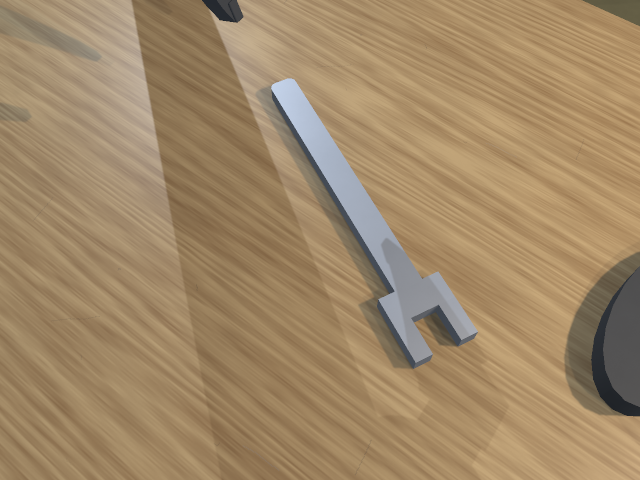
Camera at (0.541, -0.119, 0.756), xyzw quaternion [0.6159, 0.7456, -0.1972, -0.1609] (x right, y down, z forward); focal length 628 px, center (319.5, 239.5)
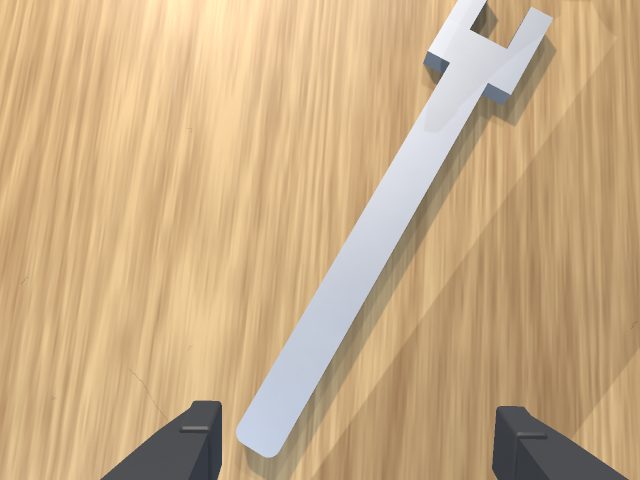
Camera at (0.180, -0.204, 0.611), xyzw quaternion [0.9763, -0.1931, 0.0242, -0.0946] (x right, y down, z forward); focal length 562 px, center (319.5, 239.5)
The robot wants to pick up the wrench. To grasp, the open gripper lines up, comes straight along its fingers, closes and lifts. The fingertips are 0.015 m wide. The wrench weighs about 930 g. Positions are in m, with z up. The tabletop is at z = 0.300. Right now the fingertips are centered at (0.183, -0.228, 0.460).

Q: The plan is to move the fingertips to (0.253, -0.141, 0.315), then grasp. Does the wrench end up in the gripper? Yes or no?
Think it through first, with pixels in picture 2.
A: Open fingertips: (329, 190) and (457, 193)
Their height above the table: 0.015 m
Way in: clear.
The fingers overlap it by 0.002 m from their tips.
They meet a corner or a slope.
That's too steep for friction to hold.
Answer: No
